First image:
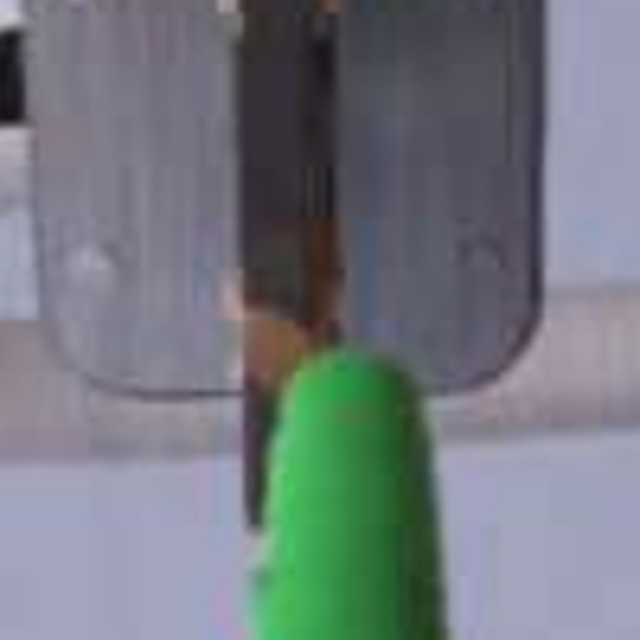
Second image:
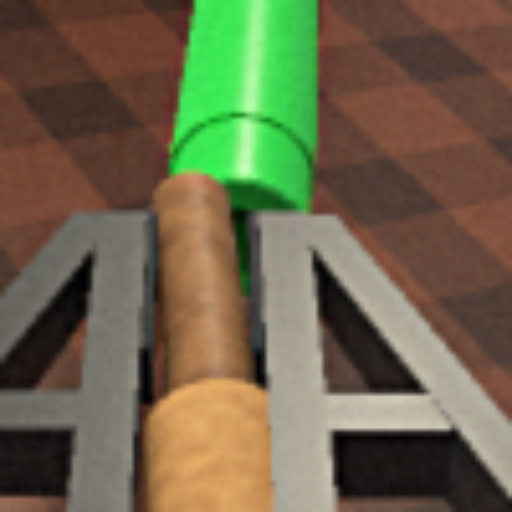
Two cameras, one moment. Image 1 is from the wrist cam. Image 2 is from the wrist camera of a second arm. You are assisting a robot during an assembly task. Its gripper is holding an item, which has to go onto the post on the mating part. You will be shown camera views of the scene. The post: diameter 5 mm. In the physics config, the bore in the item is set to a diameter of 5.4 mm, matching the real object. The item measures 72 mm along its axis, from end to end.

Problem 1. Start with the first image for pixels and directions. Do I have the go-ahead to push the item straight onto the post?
Not yet. Tilt the item's tail end 7° toward the top of the picture, pivoting on its leading end. Shift the item 5.3 mm to the left and 3.2 mm toward the top of the picture. Then slide it straight on.
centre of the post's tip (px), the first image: (278, 356)
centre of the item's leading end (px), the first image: (353, 414)
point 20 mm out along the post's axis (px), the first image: (273, 427)
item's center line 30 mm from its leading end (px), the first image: (353, 610)
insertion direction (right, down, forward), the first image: [0.06, -0.44, 0.90]
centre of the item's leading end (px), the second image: (236, 241)
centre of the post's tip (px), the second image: (190, 205)
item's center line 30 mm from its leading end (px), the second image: (252, 48)
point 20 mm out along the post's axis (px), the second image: (174, 71)
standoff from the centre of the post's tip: 3.7 mm
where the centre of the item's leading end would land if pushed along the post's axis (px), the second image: (240, 269)
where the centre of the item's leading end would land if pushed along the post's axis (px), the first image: (352, 401)
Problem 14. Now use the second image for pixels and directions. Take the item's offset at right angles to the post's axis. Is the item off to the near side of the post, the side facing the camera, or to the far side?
far
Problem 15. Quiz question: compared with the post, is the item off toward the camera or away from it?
Away from it
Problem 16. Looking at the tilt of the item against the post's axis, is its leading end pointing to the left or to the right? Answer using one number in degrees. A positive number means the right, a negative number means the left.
-7
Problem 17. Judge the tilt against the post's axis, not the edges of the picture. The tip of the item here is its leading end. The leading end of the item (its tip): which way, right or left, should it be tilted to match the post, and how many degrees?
Right, 7°
